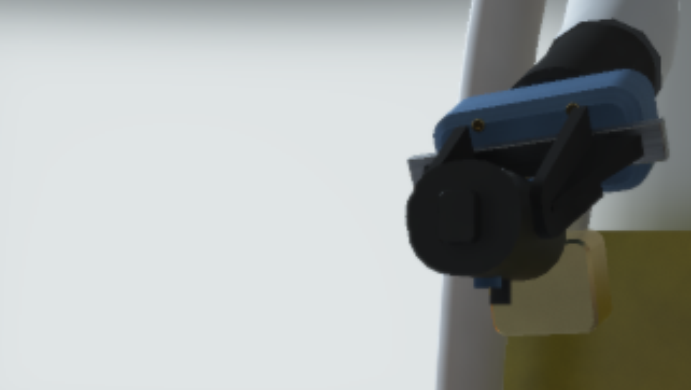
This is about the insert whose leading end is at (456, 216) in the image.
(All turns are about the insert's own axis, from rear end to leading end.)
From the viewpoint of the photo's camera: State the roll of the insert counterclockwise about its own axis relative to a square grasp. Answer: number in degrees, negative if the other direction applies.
-2
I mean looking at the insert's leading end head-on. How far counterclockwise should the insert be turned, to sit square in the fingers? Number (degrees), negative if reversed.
+2
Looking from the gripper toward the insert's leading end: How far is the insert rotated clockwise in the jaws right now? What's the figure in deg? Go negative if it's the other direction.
-2
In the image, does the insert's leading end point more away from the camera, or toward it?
Toward
